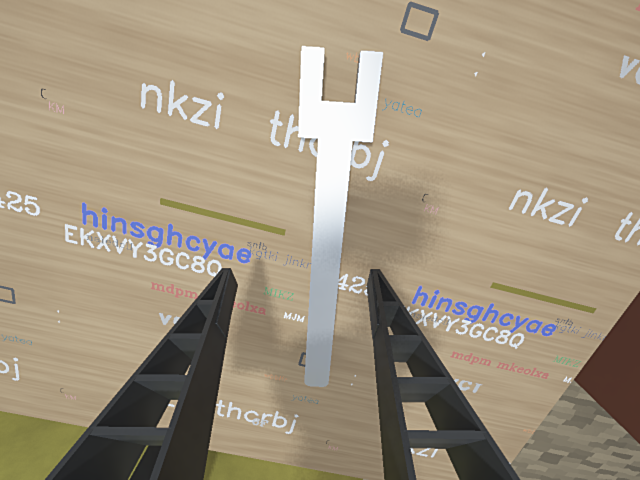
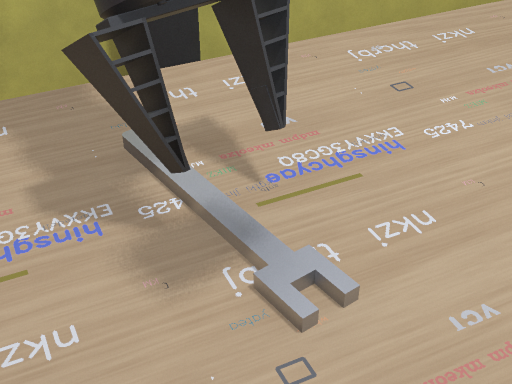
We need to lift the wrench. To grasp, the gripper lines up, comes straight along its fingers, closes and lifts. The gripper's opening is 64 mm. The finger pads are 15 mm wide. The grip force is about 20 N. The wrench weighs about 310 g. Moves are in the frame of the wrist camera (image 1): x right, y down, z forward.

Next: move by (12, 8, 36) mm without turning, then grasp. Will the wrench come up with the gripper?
Yes

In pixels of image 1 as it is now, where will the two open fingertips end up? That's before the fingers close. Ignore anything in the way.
(272, 282) and (378, 283)

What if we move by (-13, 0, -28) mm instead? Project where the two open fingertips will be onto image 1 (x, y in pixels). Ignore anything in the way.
(178, 286) and (346, 287)
